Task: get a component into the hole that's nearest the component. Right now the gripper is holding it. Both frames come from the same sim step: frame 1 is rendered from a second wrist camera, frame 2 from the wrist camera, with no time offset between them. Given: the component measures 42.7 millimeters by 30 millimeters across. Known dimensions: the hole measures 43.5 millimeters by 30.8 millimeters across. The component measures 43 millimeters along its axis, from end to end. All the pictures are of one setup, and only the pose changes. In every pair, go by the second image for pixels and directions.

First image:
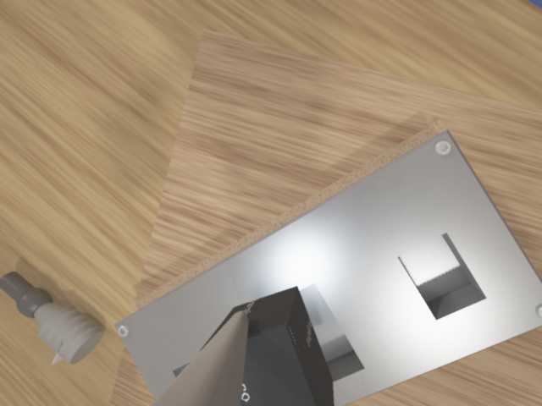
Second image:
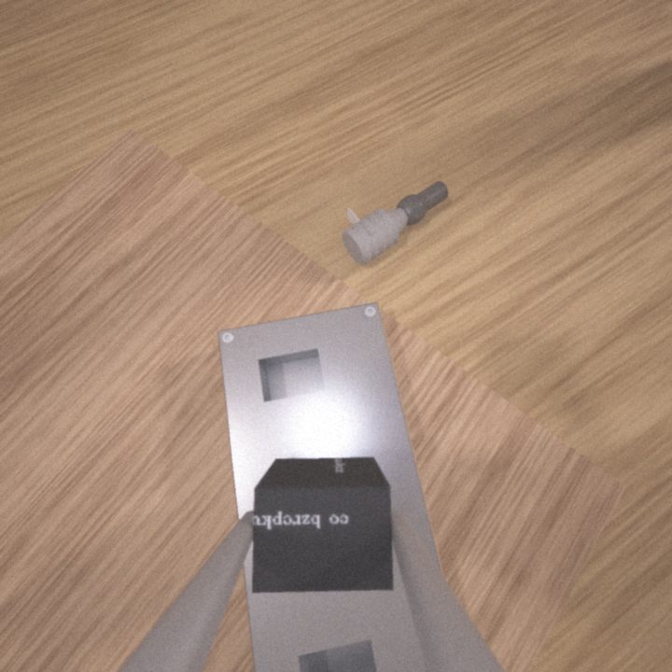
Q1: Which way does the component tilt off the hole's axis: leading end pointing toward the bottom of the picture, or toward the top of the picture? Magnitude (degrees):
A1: 7° up
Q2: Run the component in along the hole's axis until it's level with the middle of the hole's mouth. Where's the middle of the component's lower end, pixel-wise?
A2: [325, 489]
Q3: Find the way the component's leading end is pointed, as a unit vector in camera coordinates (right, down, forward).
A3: [-0.01, 0.13, 0.99]

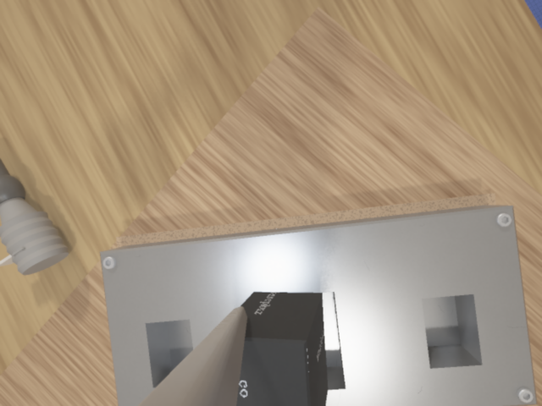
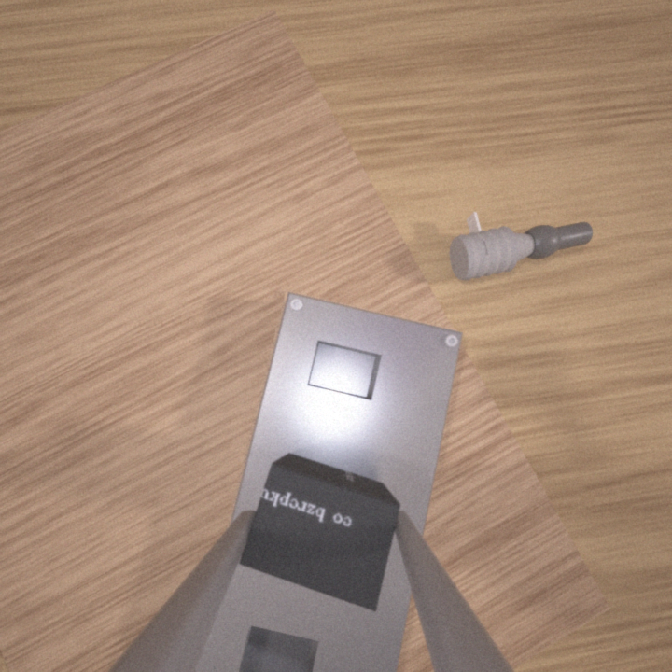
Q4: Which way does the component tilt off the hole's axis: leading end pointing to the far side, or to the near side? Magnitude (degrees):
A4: 9° to the far side
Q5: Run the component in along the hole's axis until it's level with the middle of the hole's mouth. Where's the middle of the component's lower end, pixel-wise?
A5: [325, 497]
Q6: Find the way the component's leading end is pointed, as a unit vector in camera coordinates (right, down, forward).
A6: [0.00, 0.25, 0.97]

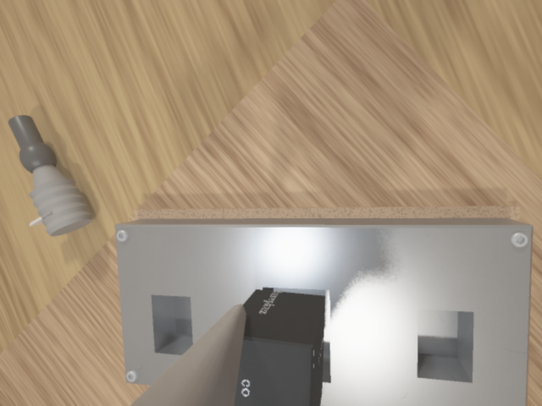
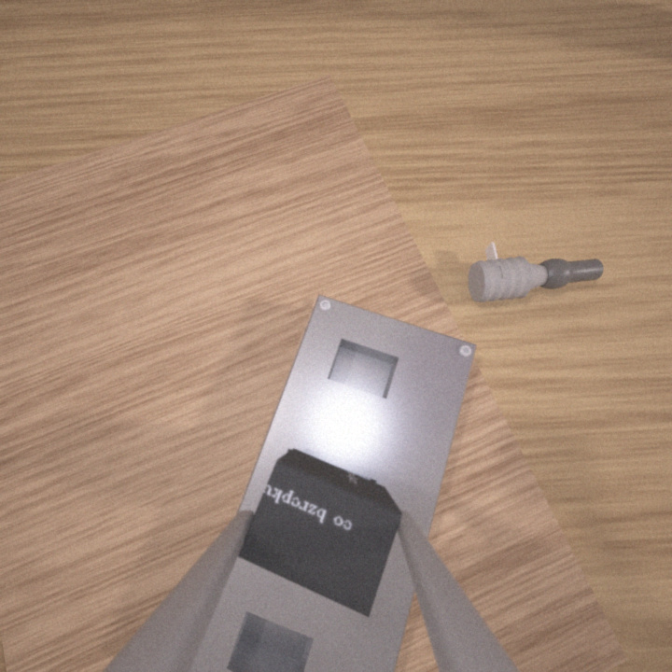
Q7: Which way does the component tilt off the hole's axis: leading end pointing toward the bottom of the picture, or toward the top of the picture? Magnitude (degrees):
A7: 0°
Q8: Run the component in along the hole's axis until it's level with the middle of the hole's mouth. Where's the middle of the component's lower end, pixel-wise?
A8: [326, 496]
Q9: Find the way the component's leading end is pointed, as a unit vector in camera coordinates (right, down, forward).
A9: [0.01, 0.23, 0.97]

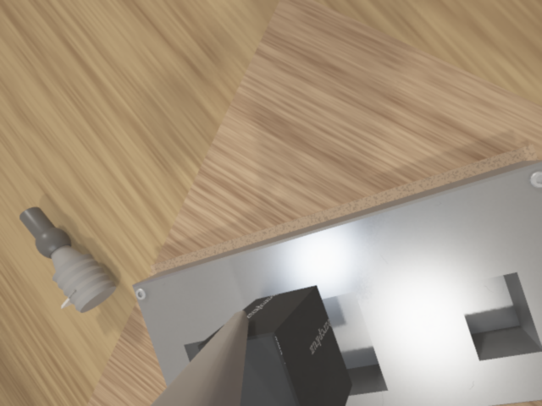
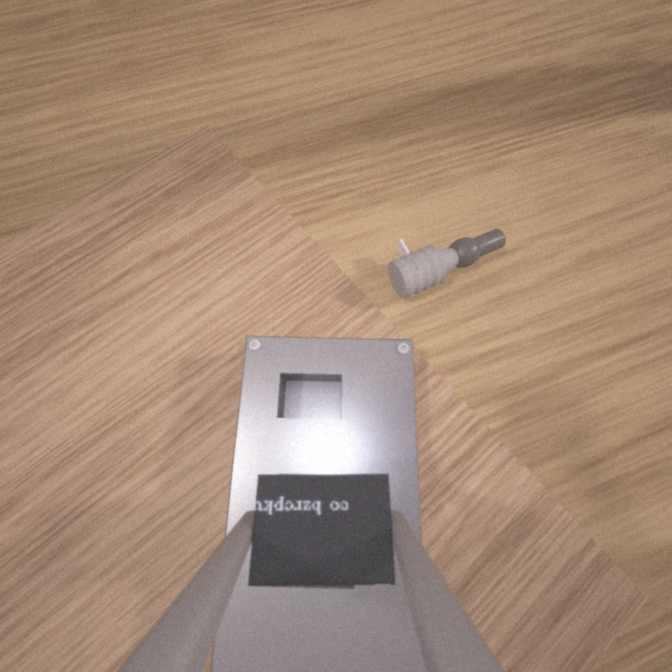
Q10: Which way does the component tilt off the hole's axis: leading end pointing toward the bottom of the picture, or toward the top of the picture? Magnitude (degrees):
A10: 7° down
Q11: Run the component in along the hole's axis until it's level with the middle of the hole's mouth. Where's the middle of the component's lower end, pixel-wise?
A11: [324, 515]
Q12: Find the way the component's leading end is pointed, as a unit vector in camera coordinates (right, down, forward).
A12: [-0.03, 0.42, 0.91]
